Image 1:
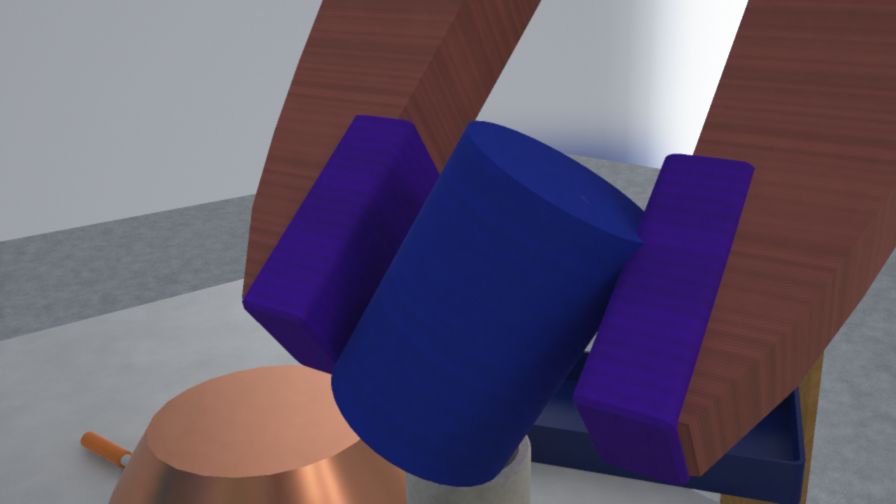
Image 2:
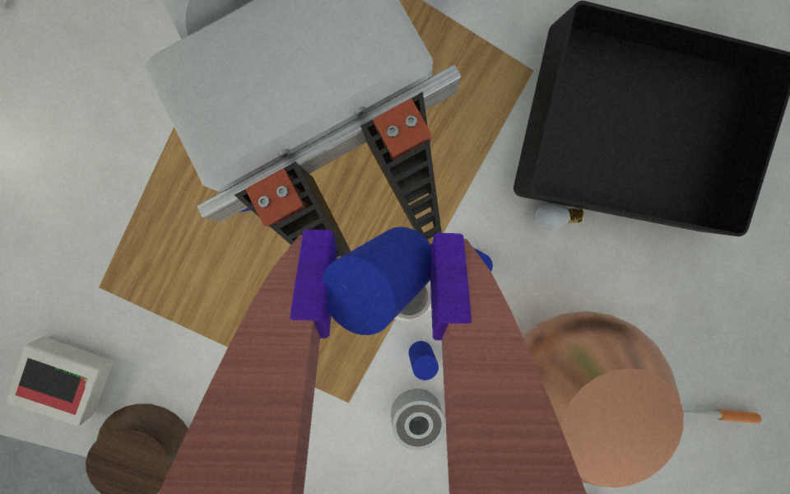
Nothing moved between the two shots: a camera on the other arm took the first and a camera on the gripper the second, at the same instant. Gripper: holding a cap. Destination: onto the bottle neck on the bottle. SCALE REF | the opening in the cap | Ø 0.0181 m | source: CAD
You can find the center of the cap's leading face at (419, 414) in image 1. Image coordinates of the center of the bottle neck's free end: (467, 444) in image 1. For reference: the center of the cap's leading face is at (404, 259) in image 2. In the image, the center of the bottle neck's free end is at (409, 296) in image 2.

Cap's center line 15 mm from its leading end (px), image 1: (487, 304)
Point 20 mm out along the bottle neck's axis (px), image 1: (463, 306)
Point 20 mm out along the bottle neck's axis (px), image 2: (412, 308)
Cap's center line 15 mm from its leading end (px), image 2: (383, 275)
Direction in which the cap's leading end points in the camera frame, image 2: [0.42, -0.29, 0.86]
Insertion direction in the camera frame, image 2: [-0.02, -0.06, 1.00]
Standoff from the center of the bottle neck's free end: 14.2 mm
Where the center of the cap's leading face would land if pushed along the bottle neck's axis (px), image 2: (402, 255)

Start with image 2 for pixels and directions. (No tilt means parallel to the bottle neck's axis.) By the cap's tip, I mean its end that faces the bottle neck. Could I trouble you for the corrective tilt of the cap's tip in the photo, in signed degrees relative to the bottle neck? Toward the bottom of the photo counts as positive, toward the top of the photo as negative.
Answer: +14°

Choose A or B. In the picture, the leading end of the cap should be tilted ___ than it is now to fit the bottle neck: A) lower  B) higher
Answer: A

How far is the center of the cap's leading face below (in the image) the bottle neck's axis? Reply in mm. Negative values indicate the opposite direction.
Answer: -14.4

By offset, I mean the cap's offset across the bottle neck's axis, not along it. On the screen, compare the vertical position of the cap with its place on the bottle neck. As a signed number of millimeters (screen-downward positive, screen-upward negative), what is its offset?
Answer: -14.4 mm

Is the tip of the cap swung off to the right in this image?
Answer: Yes.

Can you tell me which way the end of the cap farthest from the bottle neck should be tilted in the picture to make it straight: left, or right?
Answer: Right
